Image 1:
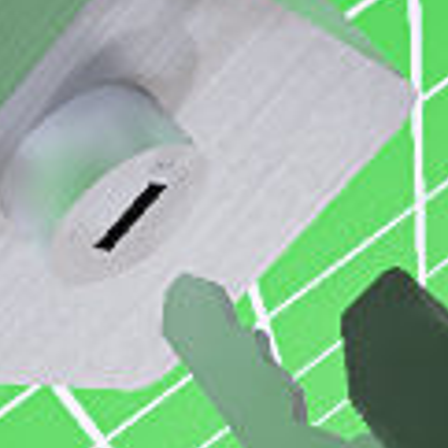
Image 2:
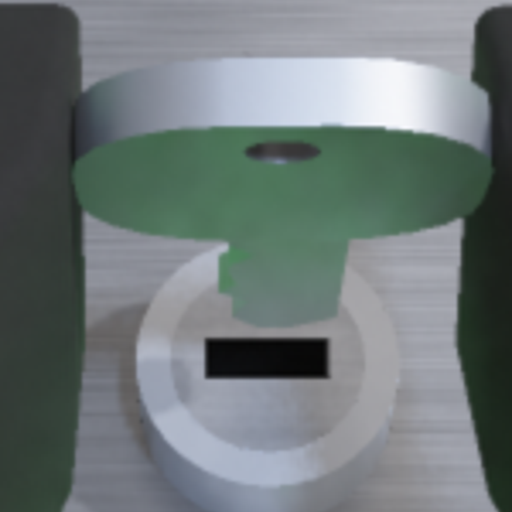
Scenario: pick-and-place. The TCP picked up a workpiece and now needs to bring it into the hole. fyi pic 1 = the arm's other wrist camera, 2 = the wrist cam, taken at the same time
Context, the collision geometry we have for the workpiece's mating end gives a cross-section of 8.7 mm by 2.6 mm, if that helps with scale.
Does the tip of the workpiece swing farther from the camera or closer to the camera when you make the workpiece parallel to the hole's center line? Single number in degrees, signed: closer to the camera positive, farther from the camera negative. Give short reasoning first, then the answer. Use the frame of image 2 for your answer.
If it were straight, the workpiece would be seen about 23° from end-on
It's seen about 13° from end-on
Its back end leans 23 - 13 = 10° closer to the camera, so its tip points farther from the camera
Answer: 10
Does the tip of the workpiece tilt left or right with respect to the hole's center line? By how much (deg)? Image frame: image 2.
0°
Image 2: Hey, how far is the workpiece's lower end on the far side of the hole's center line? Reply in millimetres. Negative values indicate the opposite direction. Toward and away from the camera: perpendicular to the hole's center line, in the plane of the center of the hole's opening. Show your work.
Image 2: tip at [274, 308], hole at [267, 358]
Image 1: tip at [181, 284], hole at [129, 216]
Let g be the gap along the axis, d the offset away from image 2's camera, and s the offset to the right in image 2
s ≈ 0.3 mm
In image 2 it looks 3.5 mm out along the axis: 0.37 g + 0.93 d = 3.5
In image 1 it looks 8.4 mm out along the axis: 0.89 g + 0.44 d + 0.12 s = 8.4
Solving: g = 9.4 mm, d = 0.0 mm
Answer: 0.0
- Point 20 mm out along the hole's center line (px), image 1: [246, 358]
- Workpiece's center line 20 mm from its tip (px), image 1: [287, 427]
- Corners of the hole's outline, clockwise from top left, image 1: [150, 181], [167, 186], [109, 251], [92, 247]
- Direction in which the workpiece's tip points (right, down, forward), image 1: [-0.52, -0.70, 0.49]
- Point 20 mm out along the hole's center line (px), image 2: [272, 247]
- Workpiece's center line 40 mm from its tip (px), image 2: [280, 144]
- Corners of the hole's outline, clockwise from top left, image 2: [205, 338], [328, 338], [330, 379], [205, 378]
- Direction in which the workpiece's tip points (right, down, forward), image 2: [0.05, 0.36, 0.93]
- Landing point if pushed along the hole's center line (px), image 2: [271, 358]
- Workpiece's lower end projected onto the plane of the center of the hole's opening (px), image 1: [128, 219]
